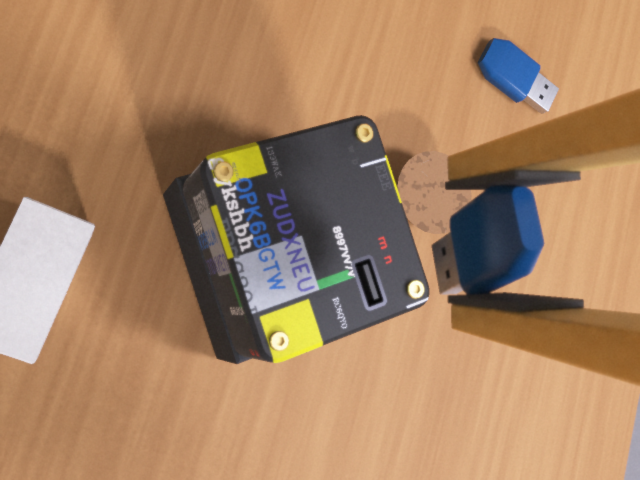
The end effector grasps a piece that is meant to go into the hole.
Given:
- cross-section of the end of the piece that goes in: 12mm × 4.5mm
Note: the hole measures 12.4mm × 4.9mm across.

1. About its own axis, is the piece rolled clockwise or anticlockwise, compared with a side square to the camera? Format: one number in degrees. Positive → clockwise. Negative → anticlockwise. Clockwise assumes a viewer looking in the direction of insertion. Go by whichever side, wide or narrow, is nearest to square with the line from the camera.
25
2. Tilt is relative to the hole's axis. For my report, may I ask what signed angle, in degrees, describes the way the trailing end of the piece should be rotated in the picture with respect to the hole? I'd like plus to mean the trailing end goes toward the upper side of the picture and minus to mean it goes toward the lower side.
-12°
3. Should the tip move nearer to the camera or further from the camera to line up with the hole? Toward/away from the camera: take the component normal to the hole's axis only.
nearer
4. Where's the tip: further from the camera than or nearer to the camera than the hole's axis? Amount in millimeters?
further, 5.3 mm
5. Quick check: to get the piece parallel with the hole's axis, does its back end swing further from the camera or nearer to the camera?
further
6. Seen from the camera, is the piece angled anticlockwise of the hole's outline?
No
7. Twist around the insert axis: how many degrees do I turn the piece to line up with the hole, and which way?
16°, counterclockwise
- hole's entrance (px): [369, 282]
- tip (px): [443, 269]
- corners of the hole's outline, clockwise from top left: [354, 263], [369, 258], [384, 301], [368, 307]
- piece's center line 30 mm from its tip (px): [513, 227]
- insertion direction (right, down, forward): [-0.34, 0.11, 0.93]
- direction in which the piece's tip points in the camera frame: [-0.28, 0.31, 0.91]
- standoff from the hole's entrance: 30.6 mm
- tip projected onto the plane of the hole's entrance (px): [386, 276]
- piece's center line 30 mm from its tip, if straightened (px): [524, 258]
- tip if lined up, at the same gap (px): [424, 276]
